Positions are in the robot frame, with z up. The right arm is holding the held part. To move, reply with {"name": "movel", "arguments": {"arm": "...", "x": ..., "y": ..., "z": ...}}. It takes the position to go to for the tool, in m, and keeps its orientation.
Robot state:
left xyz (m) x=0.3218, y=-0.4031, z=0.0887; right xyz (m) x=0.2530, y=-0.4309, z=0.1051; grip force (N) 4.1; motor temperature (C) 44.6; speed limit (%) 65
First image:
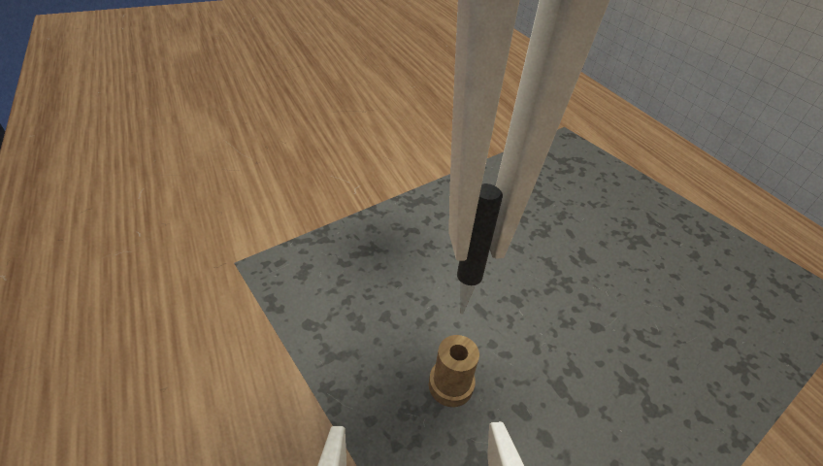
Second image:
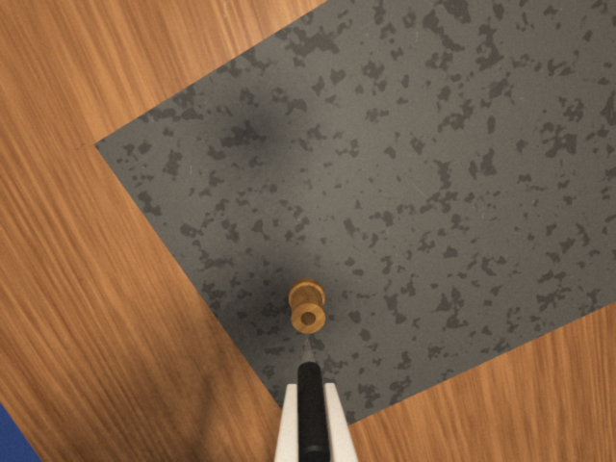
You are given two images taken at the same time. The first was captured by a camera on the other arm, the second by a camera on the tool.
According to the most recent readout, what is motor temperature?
44.6 C
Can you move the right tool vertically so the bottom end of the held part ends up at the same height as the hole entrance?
{"name": "movel", "arguments": {"arm": "right", "x": 0.2530, "y": -0.4309, "z": 0.0767}}
